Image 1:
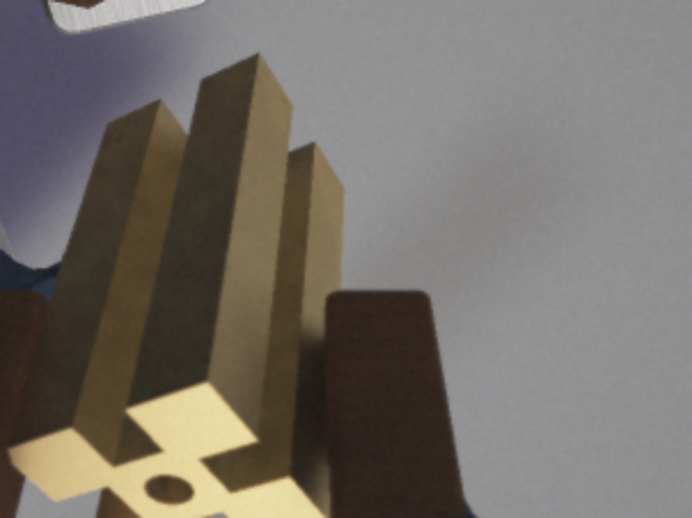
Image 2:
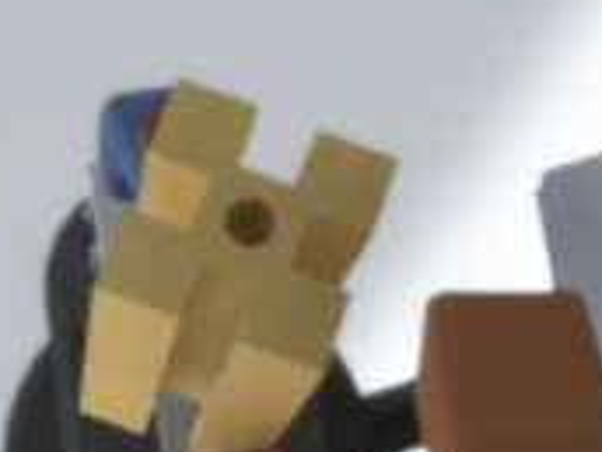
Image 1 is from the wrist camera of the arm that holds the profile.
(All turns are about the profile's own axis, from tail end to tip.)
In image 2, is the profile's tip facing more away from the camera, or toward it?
Toward
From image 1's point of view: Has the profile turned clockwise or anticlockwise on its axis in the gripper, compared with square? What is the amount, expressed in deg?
Anticlockwise, 29°
